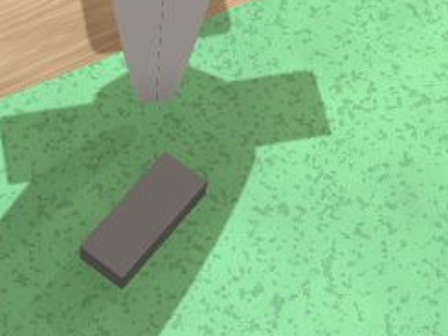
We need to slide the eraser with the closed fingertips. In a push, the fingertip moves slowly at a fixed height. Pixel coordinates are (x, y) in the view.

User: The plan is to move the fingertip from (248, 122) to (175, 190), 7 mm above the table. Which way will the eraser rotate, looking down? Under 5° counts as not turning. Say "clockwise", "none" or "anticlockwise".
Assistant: none
